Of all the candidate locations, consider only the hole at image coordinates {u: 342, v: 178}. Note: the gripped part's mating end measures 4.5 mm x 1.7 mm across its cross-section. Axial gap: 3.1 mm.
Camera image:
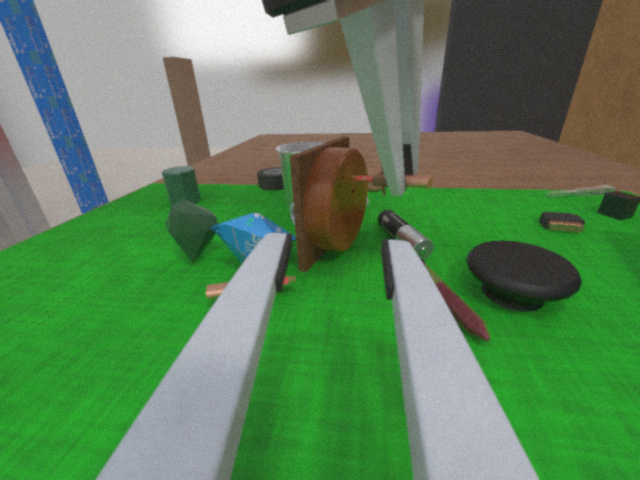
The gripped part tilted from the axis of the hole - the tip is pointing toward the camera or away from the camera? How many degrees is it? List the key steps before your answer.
If it were straight, the gripped part would be seen about 69° from end-on
It's seen about 60° from end-on
Its rear end leans 69 - 60 = 9° toward the camera, so its tip points away from the camera
Answer: 9 deg away
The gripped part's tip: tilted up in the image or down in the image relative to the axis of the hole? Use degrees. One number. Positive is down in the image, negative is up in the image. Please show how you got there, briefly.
Tip at (351, 177)
50 mm back along its center line: (423, 181)
If it were straight, that would be at (426, 185)
The difference has a component of 3.2 px up in the image
At about 1.68 px/mm, that's 3.2 / 1.68 = 1.9 mm
Its rear end leans asin(1.9 / 50) = 2° that way, so its tip points down in the image
Answer: 2
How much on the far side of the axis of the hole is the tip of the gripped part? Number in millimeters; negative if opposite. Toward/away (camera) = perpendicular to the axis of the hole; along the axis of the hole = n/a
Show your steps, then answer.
Tip at (351, 177), hole at (342, 178)
Gap along the axis ≈ 3.1 mm
Pushed straight in, it lands at (347, 177)
Its miss has a component of 4.2 px away from the camera
Scale that way ≈ 0.56 px/mm
Offset = 4.2 / 0.56 = 7.5 mm
Answer: 7.5
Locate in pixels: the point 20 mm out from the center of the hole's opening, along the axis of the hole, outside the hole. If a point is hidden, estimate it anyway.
(371, 181)
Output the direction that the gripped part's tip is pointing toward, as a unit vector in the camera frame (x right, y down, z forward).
[-0.80, -0.17, 0.57]
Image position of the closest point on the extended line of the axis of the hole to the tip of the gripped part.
(347, 178)
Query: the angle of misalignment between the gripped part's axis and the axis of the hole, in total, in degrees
9
